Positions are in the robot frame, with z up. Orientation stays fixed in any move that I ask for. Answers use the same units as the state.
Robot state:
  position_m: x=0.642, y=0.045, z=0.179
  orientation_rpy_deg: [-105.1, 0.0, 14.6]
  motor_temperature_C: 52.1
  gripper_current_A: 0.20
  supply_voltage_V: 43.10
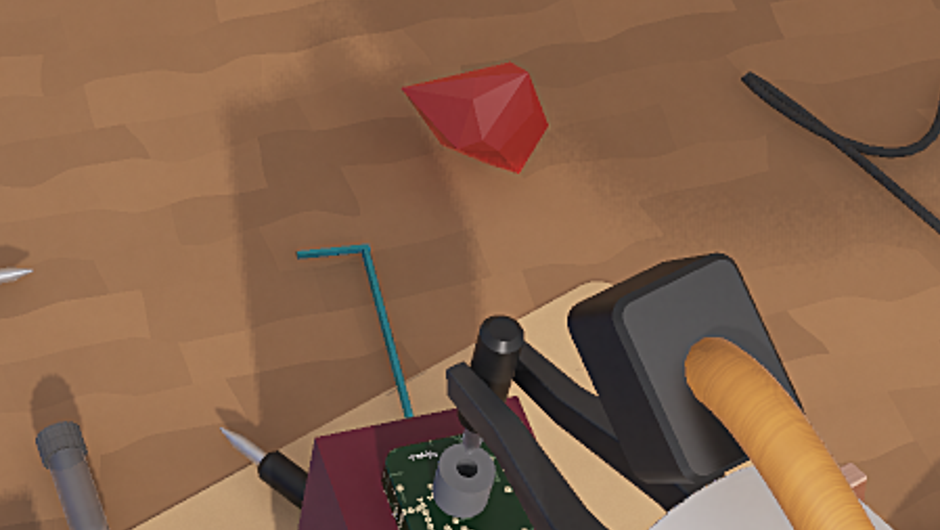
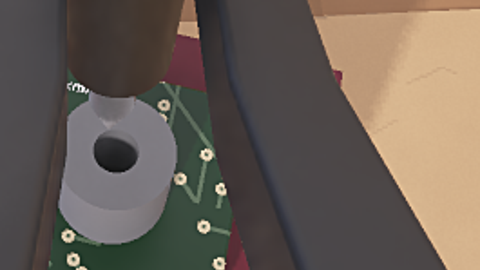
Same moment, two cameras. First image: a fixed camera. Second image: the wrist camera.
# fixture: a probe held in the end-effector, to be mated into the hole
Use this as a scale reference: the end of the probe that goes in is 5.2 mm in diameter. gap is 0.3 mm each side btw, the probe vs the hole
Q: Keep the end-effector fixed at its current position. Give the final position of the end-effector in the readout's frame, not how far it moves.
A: x=0.642, y=0.045, z=0.179
